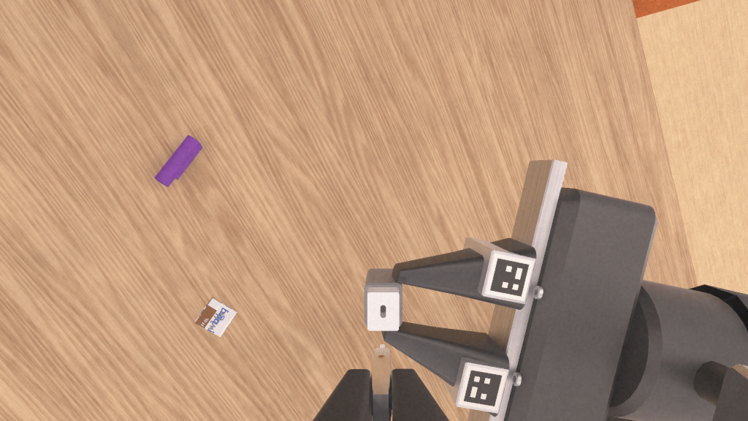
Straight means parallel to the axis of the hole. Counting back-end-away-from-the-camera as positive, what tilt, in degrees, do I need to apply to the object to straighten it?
3.4 degrees
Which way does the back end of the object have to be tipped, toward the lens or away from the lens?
Away from the lens
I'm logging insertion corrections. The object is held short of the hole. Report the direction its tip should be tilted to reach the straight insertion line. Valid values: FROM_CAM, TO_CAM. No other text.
TO_CAM
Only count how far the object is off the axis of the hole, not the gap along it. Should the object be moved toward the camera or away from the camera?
away from the camera
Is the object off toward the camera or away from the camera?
toward the camera
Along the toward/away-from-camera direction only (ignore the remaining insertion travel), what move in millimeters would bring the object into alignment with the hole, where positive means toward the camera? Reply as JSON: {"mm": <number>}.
{"mm": -3}
